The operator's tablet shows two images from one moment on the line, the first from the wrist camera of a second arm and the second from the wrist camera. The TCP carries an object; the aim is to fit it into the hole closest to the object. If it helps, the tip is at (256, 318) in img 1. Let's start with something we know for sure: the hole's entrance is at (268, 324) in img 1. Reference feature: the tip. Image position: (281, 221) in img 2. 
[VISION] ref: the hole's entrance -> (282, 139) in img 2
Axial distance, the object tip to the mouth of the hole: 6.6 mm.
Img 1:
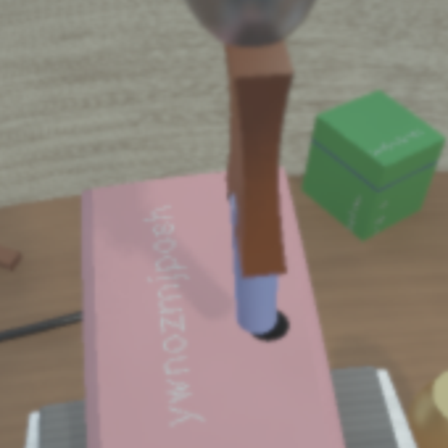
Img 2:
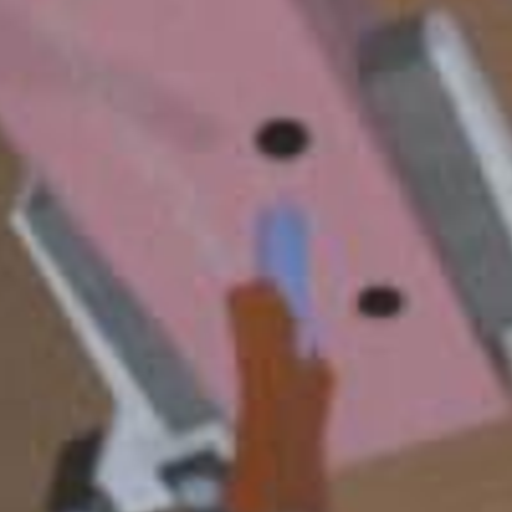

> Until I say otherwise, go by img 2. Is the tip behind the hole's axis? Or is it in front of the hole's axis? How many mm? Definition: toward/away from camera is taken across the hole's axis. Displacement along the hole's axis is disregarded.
behind, 4 mm

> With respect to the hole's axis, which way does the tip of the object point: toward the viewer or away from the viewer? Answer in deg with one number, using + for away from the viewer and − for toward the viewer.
0

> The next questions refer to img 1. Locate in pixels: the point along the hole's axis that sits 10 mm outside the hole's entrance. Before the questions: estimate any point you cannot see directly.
(268, 269)

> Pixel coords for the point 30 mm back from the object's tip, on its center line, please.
(252, 93)

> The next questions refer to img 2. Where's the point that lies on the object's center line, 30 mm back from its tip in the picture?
(282, 476)

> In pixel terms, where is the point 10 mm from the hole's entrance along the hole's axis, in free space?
(282, 208)

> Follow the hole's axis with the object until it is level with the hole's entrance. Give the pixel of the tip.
(281, 176)

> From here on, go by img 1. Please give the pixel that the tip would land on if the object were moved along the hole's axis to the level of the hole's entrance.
(256, 352)
